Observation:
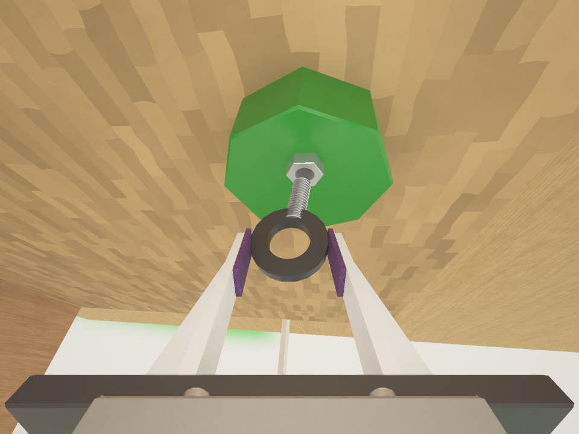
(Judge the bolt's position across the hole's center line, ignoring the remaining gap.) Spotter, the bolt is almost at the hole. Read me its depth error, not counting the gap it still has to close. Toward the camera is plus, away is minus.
+3.1 mm
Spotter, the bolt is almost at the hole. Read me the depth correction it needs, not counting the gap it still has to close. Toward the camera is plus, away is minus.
-3.1 mm
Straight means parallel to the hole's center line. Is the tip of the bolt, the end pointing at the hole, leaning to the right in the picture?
Yes
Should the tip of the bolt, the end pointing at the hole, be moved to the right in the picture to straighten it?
No
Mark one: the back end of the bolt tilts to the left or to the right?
left
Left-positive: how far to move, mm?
-1.0 mm
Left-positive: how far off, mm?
1.0 mm
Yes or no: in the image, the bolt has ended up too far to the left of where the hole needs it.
Yes
